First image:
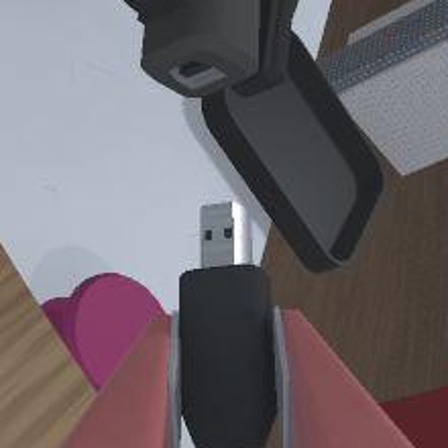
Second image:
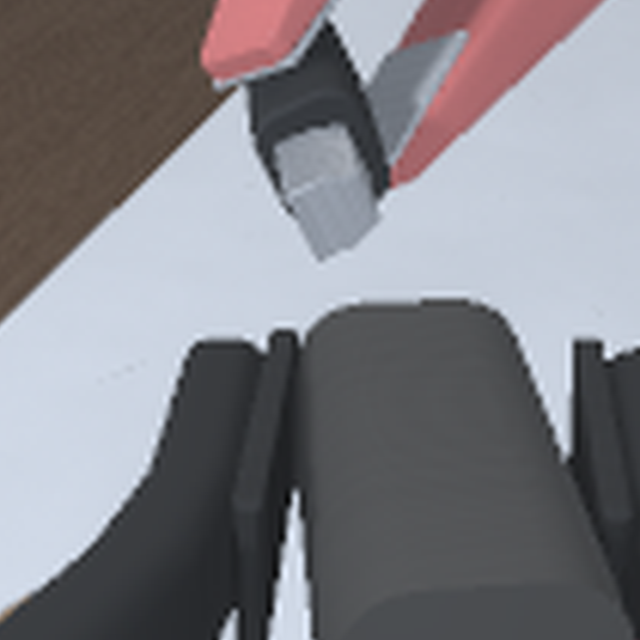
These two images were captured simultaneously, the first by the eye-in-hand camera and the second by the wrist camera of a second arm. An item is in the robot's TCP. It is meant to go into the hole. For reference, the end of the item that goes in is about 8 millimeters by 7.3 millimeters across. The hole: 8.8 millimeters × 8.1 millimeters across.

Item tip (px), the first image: (223, 210)
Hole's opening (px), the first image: (195, 74)
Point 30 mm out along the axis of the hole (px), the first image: (187, 224)
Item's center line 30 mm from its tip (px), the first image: (228, 380)
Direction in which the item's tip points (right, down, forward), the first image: [-0.03, -0.83, 0.56]
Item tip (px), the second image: (335, 215)
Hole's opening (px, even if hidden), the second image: (411, 405)
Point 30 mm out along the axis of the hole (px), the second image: (372, 247)
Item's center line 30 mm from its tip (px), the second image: (307, 93)
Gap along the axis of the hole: 27 mm
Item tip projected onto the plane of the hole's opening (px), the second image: (364, 354)
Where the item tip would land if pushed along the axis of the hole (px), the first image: (227, 74)
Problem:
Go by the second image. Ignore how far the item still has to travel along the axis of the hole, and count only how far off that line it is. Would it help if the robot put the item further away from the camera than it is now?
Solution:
Yes
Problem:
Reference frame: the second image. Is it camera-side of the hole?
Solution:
Yes.
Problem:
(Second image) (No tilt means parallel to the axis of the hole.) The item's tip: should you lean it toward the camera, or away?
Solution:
toward
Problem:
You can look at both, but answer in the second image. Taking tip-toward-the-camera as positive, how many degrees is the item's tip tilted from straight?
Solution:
-3.4 degrees
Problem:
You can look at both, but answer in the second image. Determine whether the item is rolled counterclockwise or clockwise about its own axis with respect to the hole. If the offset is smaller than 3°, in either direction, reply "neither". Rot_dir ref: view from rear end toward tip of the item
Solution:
Clockwise
